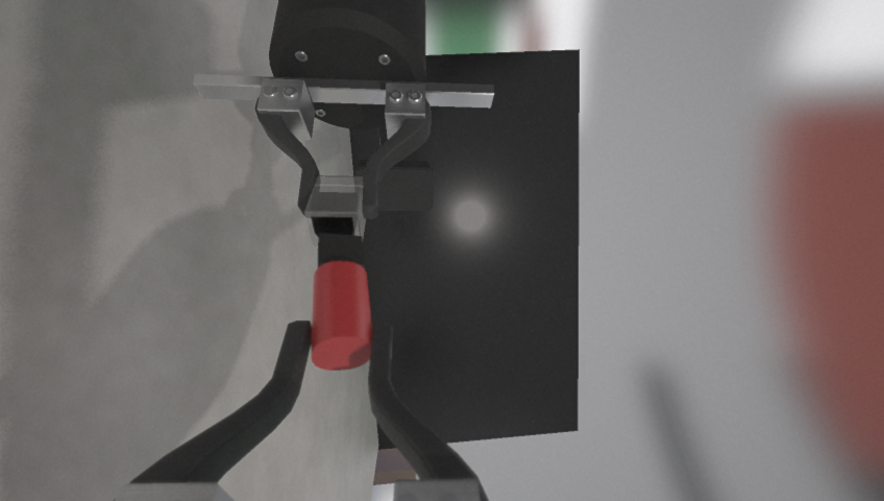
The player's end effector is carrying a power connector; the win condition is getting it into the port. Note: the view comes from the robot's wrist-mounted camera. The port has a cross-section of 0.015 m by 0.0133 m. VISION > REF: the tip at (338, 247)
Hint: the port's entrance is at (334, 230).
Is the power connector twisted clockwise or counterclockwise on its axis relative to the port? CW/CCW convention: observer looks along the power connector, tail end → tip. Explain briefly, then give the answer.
Across its tip, its midline runs from (317, 246) to (359, 248)
Matched to the port, that would run from (318, 249) to (359, 245)
So it's rolled about 13° clockwise
=> Clockwise
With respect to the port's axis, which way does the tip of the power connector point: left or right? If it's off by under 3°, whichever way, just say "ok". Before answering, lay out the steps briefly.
Tip at (338, 247)
30 mm back along its center line: (341, 314)
If it were straight, that would be at (324, 315)
The difference has a component of 16.5 px right
At about 3.37 px/mm, that's 16.5 / 3.37 = 4.9 mm
Its tail end leans asin(4.9 / 30) = 9° that way, so its tip points left
=> Left
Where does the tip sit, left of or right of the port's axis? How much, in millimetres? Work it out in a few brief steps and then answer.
Tip at (338, 247), port at (334, 230)
Gap along the axis ≈ 8.9 mm
Pushed straight in, it lands at (342, 231)
Its miss has a component of 8.1 px right
Scale that way ≈ 2.75 px/mm
Offset = 8.1 / 2.75 = 2.9 mm
=> Right, 2.9 mm
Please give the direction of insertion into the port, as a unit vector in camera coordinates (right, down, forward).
[-0.04, -0.70, 0.72]
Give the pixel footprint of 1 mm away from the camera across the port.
2.0
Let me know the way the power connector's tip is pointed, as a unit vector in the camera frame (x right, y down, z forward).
[-0.21, -0.69, 0.70]
